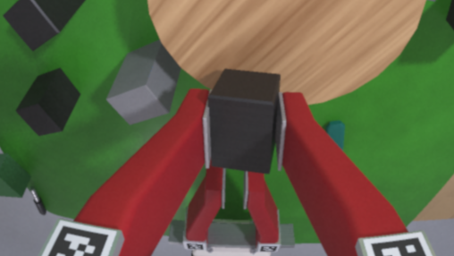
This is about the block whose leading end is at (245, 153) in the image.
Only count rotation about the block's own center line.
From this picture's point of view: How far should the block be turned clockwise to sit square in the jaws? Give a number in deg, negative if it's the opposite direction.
-10
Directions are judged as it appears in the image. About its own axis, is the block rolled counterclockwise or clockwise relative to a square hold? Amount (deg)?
clockwise, 10°
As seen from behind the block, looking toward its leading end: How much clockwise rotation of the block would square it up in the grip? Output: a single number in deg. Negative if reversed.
-10
